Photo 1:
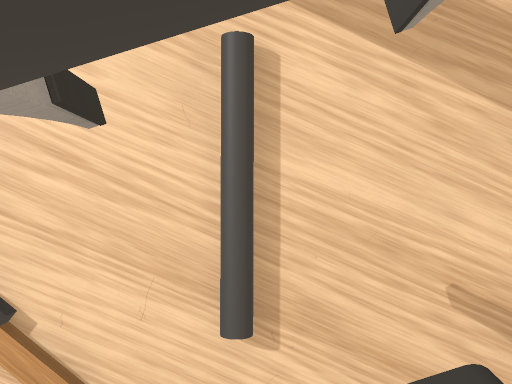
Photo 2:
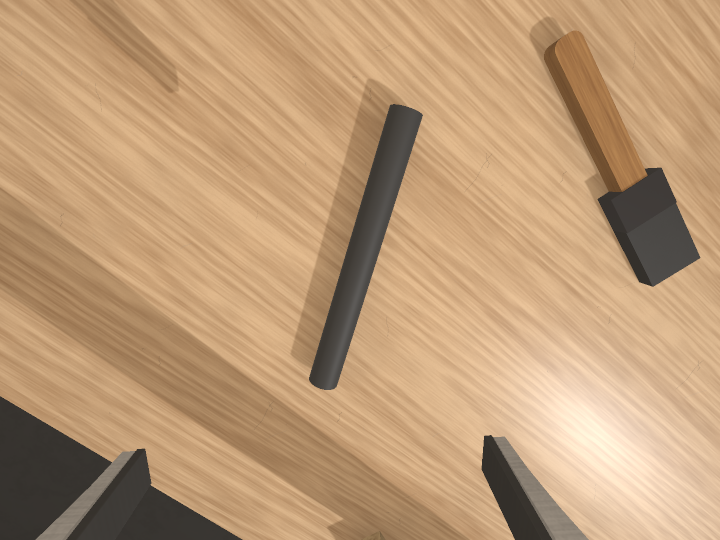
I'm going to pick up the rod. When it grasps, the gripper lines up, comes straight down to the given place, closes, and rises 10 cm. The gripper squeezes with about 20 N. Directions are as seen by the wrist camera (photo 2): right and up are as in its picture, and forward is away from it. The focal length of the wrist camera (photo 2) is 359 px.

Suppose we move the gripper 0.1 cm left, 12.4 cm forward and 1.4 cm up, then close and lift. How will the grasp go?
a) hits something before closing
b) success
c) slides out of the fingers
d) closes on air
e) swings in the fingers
d
